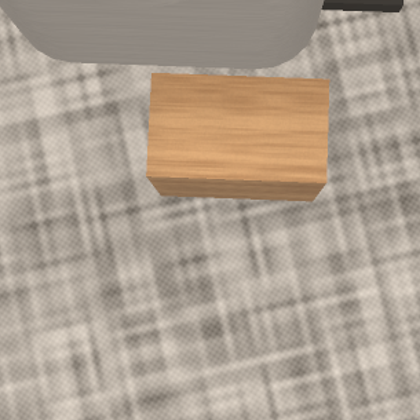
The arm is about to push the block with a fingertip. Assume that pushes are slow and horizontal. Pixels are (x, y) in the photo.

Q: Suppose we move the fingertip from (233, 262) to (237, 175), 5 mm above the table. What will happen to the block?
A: It slides along with almost no turn.
